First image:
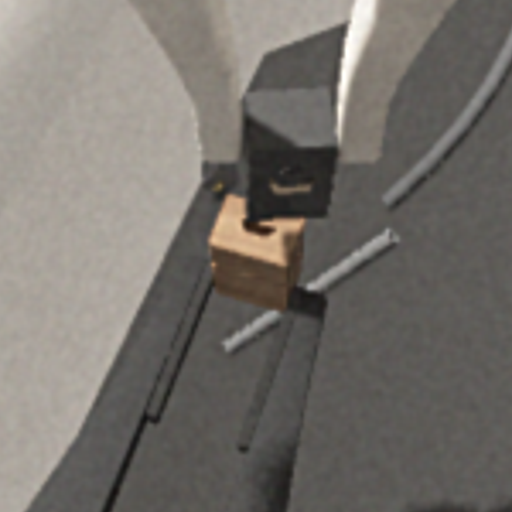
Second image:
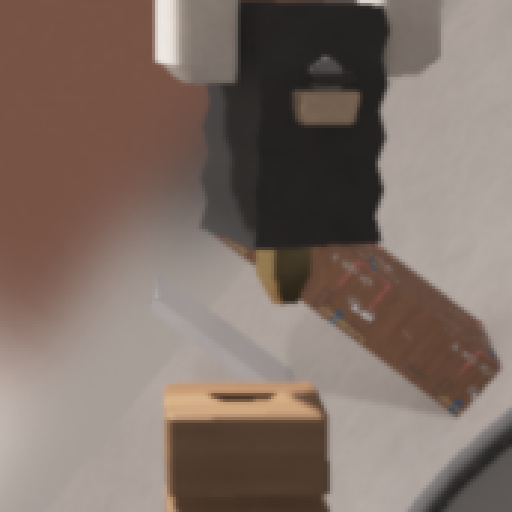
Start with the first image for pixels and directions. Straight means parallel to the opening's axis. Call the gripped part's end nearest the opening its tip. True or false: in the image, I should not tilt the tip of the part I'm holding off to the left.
True
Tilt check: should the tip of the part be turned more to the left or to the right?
right
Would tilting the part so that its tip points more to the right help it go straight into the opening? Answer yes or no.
yes
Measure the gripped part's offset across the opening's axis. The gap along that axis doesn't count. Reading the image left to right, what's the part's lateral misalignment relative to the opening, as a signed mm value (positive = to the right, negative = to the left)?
+4.7 mm
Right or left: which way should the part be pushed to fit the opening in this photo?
It should be pushed to the left.
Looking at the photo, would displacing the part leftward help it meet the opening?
Yes
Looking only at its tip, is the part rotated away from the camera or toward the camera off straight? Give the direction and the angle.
Away from the camera, 3°
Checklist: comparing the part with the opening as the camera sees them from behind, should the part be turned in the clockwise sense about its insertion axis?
Yes
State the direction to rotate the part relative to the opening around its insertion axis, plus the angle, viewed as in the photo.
clockwise, 23°
